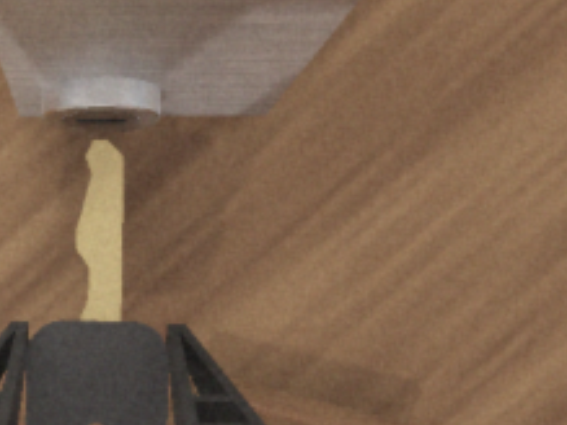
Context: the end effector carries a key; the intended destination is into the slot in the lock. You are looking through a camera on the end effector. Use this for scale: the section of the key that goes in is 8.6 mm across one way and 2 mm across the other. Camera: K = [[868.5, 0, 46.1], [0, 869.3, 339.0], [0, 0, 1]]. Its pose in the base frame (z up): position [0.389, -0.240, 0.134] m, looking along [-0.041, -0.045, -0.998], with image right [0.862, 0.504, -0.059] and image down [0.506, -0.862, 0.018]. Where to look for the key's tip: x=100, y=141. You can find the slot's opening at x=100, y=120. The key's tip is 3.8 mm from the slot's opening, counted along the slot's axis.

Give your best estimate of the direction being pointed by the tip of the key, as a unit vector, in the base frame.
[-0.49, 0.87, 0.00]
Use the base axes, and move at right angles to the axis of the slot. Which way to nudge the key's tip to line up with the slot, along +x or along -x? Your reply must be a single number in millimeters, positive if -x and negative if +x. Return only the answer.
0.0
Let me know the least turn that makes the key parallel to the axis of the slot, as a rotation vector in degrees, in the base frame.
[0, 0, 0]
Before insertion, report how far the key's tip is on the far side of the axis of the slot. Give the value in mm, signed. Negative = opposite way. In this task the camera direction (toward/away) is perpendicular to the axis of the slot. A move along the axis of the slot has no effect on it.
0.0
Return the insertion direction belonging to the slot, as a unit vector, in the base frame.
[-0.50, 0.87, 0.00]
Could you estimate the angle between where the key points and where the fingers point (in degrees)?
62
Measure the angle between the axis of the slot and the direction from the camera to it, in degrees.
77
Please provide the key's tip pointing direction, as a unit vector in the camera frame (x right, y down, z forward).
[0.01, -1.00, -0.02]
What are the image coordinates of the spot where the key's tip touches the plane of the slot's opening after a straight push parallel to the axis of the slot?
x=100, y=120
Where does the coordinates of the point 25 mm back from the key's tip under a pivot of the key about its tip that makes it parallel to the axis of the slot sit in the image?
x=98, y=275
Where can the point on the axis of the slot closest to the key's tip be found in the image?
x=100, y=141
